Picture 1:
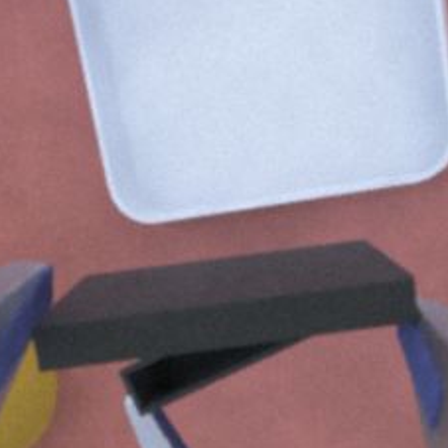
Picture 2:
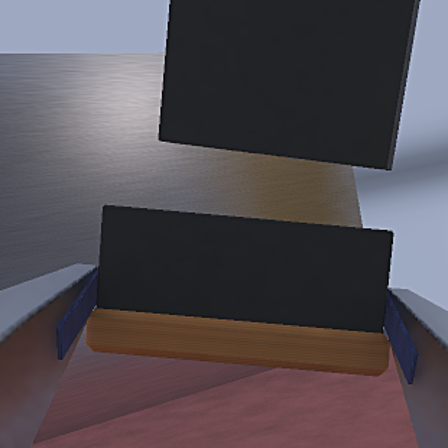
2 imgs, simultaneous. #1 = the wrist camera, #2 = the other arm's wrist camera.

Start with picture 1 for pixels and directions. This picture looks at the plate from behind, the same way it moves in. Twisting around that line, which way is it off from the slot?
Clockwise.
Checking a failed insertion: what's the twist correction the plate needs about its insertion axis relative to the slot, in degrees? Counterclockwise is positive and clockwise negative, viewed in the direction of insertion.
19°
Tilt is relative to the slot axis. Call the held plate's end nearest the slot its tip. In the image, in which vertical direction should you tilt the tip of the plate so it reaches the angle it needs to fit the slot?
Down
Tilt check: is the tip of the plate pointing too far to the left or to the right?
left
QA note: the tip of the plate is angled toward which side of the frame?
Left
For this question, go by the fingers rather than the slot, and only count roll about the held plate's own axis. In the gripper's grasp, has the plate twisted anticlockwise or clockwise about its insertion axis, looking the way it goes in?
Anticlockwise
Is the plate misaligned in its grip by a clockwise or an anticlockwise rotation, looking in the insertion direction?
Anticlockwise
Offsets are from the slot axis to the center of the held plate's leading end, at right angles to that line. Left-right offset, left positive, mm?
2.7 mm
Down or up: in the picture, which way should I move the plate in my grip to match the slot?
down
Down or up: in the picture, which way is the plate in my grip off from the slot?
up
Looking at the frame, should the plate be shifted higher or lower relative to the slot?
Lower
